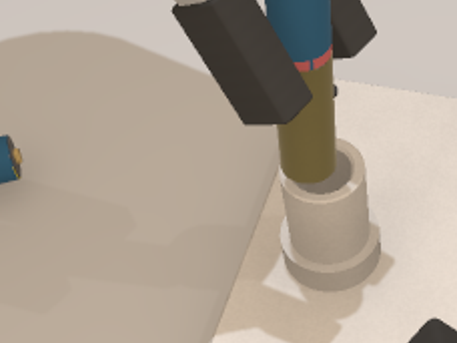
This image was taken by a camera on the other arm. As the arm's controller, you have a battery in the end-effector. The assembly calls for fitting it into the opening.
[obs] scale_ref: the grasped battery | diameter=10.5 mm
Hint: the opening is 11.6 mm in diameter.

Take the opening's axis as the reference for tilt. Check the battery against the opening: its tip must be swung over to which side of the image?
Right

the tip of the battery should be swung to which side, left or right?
right

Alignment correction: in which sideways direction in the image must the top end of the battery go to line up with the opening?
Left

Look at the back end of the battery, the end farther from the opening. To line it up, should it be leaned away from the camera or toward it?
Toward it

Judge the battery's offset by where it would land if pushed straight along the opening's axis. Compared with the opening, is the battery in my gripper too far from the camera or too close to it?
It's too close to the camera.

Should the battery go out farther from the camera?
Yes

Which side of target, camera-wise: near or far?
Near.

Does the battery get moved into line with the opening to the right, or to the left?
right

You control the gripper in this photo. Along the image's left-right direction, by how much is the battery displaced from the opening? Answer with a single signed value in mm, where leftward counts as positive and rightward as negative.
+2 mm
